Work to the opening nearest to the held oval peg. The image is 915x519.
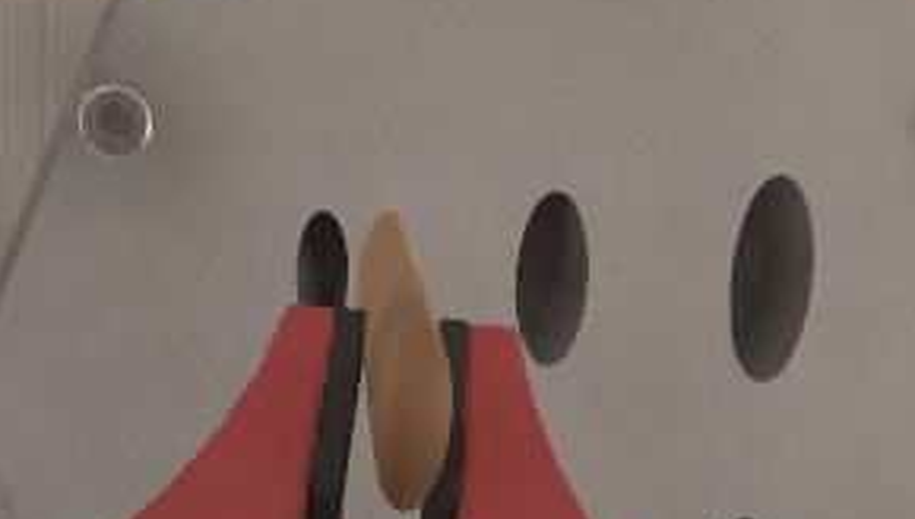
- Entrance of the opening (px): (322, 274)
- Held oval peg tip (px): (384, 280)
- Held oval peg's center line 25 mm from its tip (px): (407, 394)
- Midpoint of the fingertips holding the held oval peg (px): (400, 343)
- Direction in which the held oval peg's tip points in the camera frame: [-0.08, -0.04, 1.00]
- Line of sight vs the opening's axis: 16.6°
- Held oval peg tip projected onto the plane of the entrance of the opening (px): (384, 245)
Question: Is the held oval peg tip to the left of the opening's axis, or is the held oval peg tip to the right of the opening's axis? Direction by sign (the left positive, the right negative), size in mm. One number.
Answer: -4.8
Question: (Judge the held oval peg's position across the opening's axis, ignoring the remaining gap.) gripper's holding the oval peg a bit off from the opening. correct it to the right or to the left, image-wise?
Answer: to the left
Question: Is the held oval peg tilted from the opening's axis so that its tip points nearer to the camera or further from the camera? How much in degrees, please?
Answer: Further, 2.0°
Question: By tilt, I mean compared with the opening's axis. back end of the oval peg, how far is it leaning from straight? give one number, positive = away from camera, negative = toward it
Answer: -2.0°
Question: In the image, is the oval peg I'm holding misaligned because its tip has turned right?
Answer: No
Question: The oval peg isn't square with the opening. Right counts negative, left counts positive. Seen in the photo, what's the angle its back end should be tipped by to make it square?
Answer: 3.1°
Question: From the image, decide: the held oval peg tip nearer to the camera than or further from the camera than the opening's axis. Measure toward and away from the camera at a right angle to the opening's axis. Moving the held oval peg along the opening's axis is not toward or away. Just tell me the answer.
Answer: Nearer
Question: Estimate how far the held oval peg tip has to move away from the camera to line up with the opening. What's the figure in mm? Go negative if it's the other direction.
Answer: +3.0
